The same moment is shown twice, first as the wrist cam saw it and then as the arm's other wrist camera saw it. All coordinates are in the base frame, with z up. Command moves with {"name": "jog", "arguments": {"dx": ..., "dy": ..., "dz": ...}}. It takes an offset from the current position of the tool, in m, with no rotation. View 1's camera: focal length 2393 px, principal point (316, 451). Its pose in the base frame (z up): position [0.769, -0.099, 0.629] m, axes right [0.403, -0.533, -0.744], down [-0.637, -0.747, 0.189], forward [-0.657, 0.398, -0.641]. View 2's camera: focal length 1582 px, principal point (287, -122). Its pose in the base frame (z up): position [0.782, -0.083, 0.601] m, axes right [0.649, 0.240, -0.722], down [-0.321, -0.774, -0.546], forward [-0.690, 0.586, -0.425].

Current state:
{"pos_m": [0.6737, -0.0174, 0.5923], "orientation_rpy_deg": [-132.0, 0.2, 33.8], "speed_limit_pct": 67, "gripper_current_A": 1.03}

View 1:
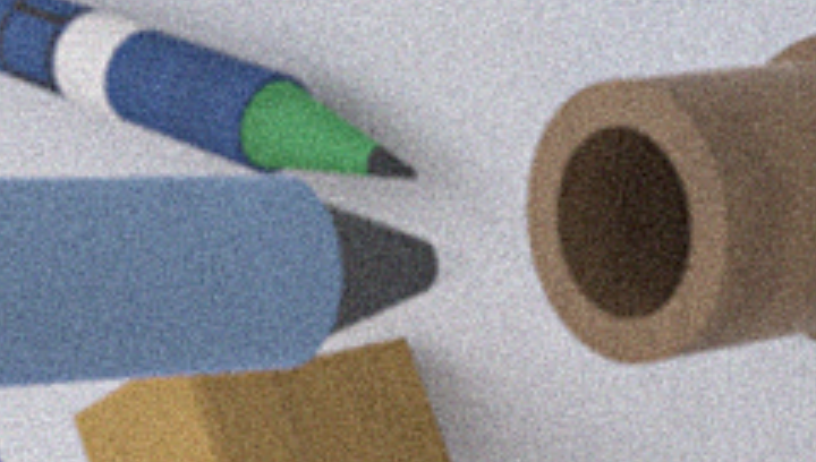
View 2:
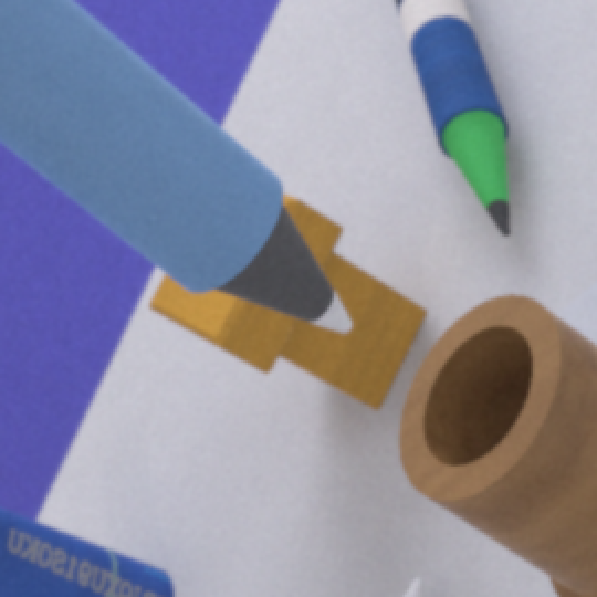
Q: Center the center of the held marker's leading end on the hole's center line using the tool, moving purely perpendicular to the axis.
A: {"name": "jog", "arguments": {"dx": -0.0017, "dy": 0.0028, "dz": -0.0003}}

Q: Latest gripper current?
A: 1.03 A

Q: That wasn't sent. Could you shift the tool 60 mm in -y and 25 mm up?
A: {"name": "jog", "arguments": {"dx": 0.0000, "dy": -0.0600, "dz": 0.0250}}
